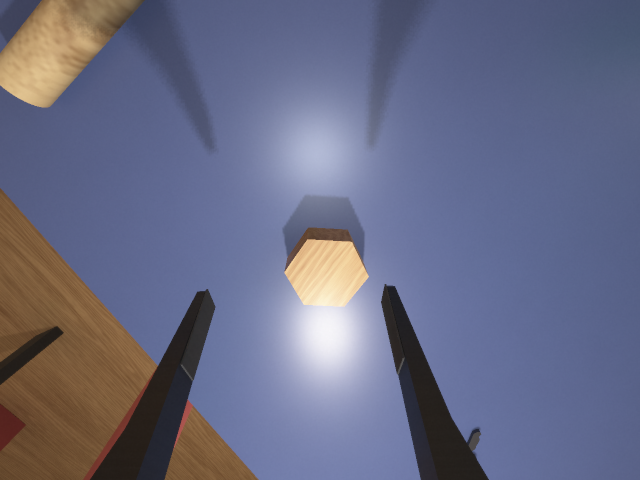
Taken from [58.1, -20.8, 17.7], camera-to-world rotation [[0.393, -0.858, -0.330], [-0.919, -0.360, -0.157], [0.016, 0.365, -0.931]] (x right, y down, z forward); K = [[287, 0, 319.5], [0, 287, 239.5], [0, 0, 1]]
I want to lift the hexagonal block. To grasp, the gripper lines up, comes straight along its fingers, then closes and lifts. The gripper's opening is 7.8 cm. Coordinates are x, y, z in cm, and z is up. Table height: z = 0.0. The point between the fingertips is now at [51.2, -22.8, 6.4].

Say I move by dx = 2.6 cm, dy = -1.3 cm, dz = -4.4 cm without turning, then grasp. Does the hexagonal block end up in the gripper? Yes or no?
No

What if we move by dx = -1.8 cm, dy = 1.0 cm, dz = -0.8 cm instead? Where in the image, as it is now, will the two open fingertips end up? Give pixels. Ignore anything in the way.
[187, 310] and [343, 306]

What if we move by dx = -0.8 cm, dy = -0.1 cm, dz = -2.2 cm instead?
[224, 288] and [368, 284]
